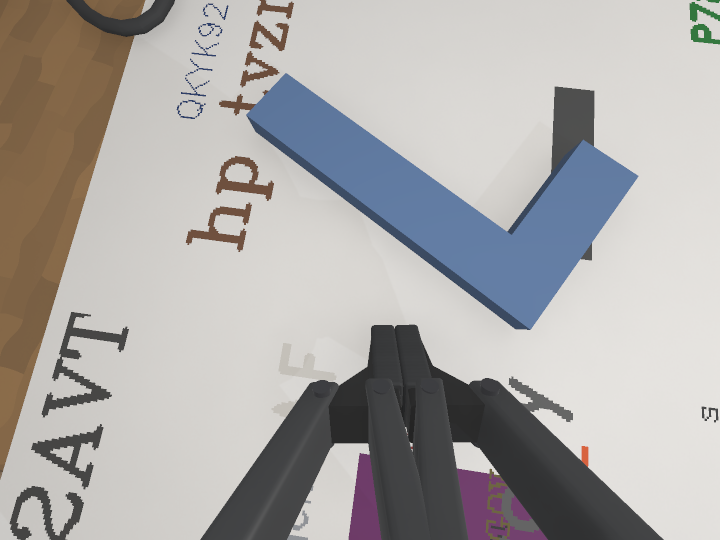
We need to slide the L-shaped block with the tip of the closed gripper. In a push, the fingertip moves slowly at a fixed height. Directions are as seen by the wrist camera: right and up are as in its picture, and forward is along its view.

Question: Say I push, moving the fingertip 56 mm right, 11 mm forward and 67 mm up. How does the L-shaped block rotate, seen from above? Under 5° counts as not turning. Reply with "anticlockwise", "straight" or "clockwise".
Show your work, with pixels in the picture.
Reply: The push goes from (393, 344) to (537, 163).
In the picture, it goes mostly up.
The center of mass is at (441, 200).
The push's line passes right of the center of mass.
Pushing up, right of the center of mass, turns it counterclockwise.
Answer: anticlockwise
